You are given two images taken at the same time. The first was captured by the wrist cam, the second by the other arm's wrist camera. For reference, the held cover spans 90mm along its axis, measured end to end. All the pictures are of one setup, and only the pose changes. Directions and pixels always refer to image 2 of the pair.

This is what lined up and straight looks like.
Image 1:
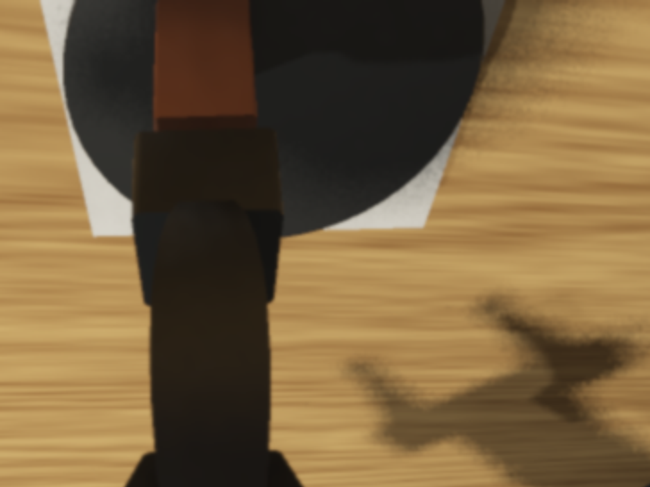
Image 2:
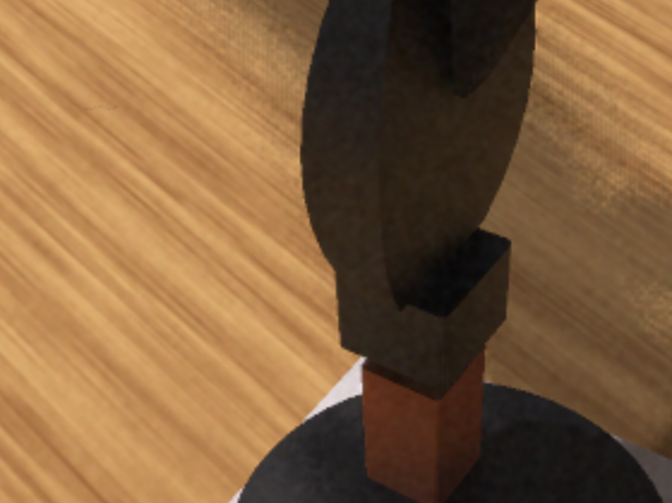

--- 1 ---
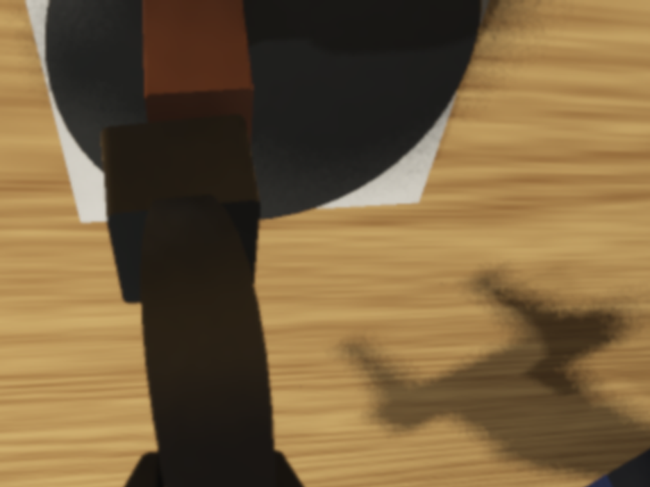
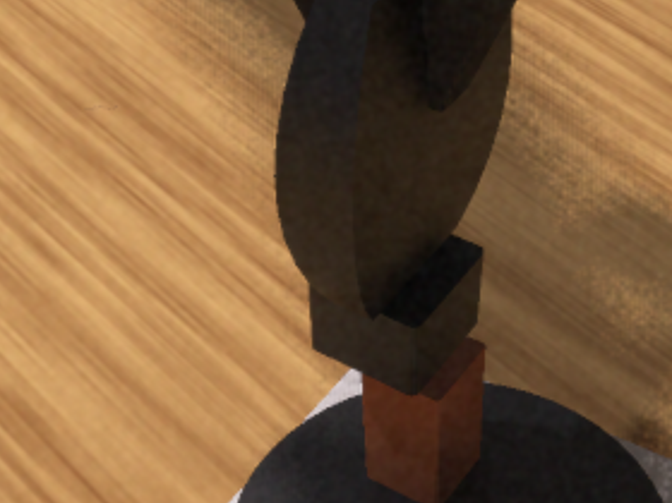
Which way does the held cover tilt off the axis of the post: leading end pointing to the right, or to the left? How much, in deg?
Left, 1.6°
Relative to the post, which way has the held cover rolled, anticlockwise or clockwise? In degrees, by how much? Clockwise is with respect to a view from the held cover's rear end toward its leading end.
0.0°

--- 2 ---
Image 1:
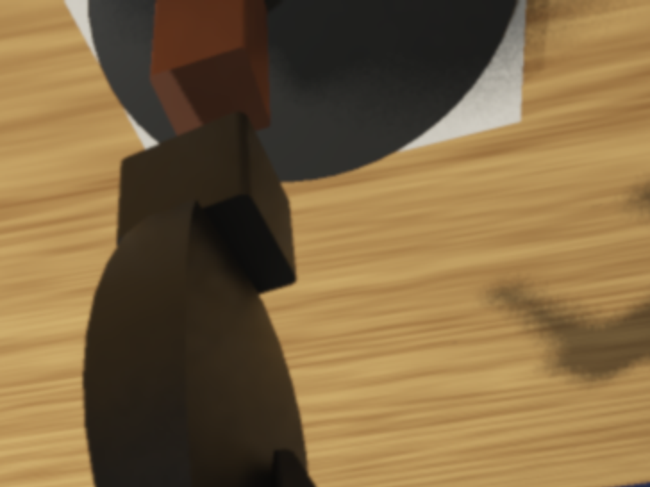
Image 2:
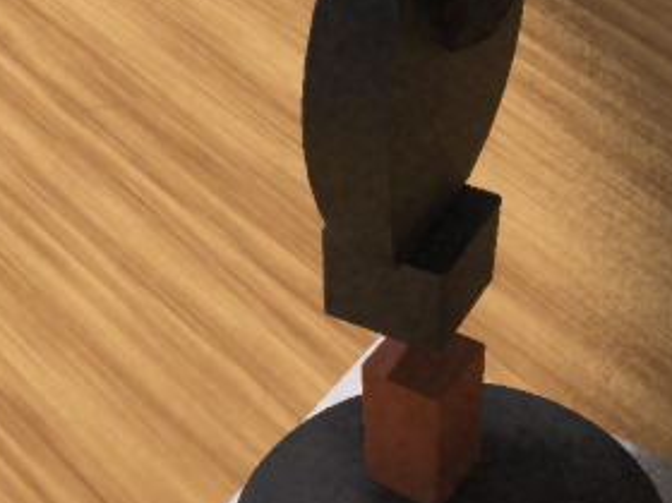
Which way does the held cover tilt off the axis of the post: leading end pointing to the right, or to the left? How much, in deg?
Left, 2.4°
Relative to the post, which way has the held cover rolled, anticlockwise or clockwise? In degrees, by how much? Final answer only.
Anticlockwise, 5.5°

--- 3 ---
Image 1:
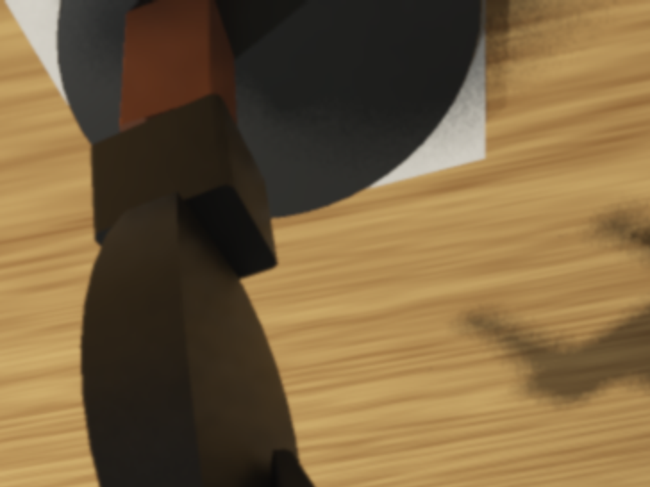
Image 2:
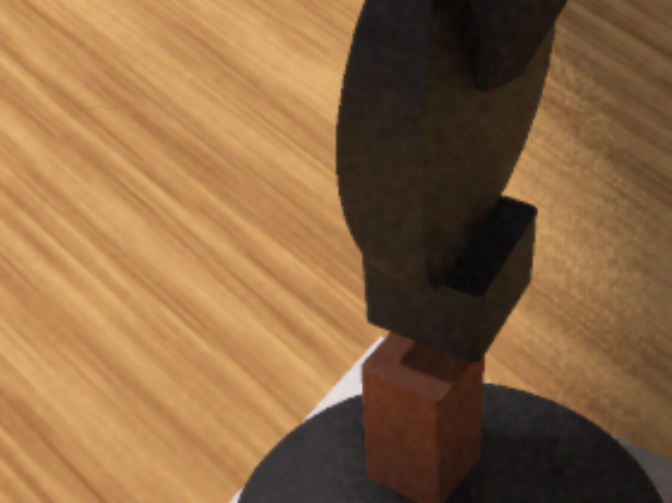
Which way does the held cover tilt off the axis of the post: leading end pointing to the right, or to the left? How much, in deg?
Right, 0.5°
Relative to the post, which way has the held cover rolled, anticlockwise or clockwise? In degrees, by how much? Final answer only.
Anticlockwise, 4.4°

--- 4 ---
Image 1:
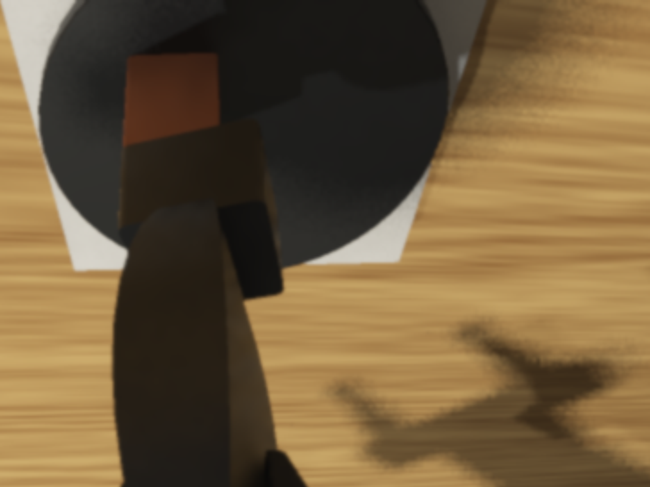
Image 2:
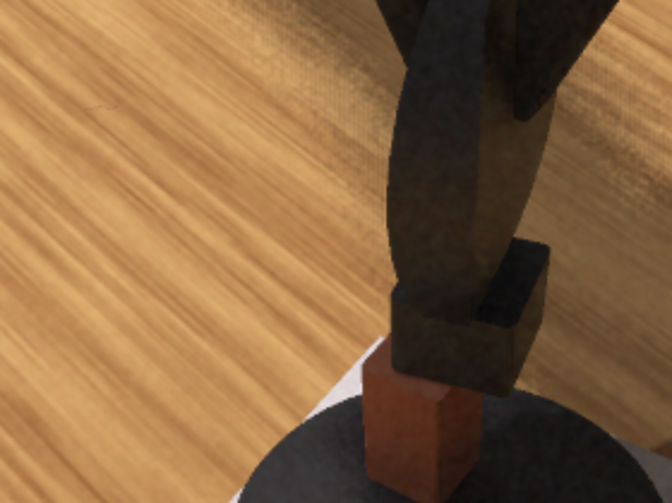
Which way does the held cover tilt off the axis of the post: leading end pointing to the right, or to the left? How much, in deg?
Left, 0.6°
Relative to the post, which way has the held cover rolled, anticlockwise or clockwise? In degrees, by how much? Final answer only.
Anticlockwise, 12.1°
